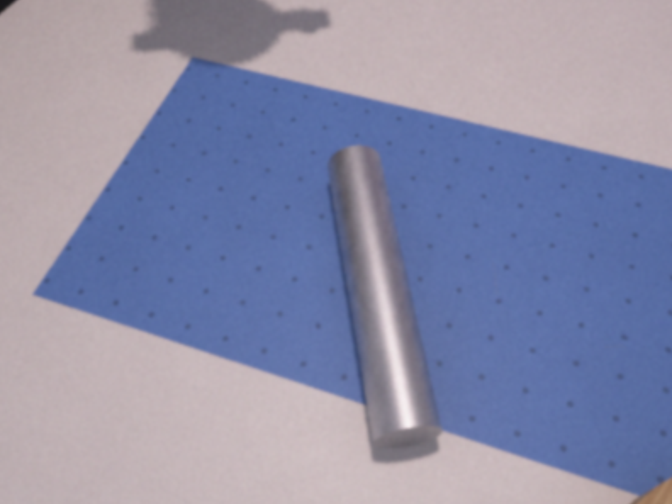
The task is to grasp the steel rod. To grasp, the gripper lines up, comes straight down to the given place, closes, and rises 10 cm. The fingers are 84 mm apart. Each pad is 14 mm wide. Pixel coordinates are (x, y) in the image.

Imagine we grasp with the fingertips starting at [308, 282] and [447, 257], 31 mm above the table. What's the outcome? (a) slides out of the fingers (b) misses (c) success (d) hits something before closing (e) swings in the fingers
a
